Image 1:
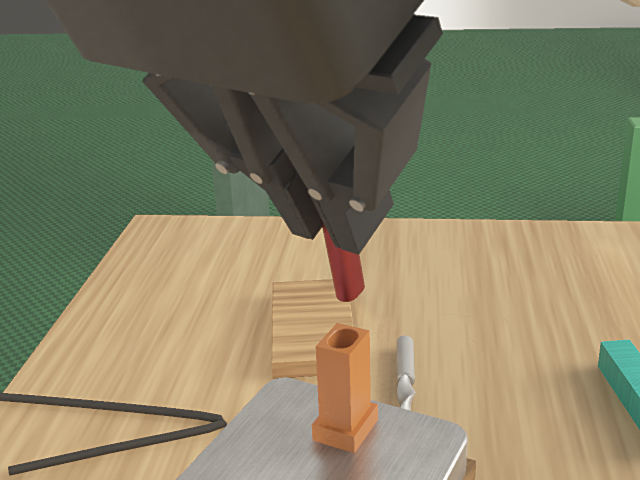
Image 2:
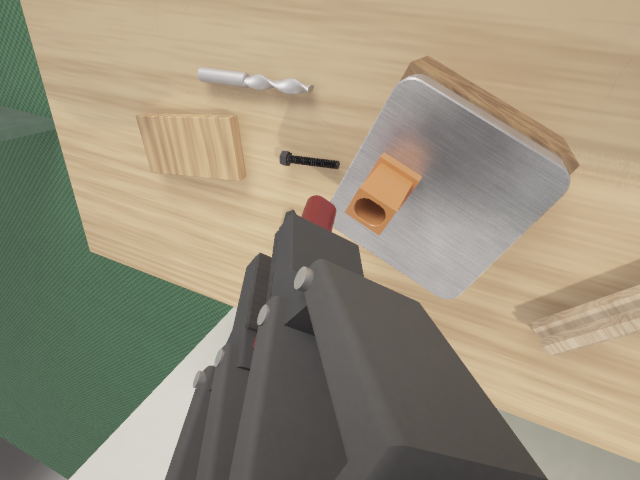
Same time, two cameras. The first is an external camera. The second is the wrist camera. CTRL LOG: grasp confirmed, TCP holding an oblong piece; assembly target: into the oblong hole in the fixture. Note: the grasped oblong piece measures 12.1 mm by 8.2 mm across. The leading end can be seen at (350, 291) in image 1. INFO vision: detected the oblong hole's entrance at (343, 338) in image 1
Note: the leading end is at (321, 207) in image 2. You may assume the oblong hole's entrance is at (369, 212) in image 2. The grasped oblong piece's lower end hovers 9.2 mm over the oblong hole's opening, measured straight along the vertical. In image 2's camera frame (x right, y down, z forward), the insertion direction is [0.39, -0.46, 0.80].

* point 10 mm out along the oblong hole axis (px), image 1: (342, 313)
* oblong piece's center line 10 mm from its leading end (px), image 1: (346, 271)
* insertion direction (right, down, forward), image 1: [0.03, 0.90, 0.44]
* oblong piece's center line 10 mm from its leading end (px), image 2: (317, 221)
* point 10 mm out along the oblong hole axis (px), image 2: (361, 223)
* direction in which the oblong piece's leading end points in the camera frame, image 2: [0.16, -0.59, 0.79]
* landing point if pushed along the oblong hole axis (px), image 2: (330, 198)
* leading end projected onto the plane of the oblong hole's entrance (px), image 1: (351, 313)
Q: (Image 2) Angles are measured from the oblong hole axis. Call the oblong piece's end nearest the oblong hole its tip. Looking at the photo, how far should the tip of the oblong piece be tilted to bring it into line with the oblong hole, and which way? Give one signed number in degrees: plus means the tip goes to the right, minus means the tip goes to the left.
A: 13°
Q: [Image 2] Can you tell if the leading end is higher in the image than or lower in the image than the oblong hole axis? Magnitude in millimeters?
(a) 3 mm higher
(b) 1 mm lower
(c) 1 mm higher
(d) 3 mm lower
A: a
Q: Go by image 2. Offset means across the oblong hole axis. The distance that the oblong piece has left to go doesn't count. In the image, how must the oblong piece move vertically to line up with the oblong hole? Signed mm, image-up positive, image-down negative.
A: -3 mm
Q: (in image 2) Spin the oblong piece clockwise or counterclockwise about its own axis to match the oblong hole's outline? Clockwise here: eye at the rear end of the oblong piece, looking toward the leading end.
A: counterclockwise
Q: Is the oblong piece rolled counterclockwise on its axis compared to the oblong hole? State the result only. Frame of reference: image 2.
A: no
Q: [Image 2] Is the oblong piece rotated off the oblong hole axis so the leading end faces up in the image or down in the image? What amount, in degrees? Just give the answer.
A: 7 degrees up
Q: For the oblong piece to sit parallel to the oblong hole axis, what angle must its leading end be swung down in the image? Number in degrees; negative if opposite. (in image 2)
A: 7
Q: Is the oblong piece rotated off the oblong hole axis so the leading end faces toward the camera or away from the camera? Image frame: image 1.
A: away
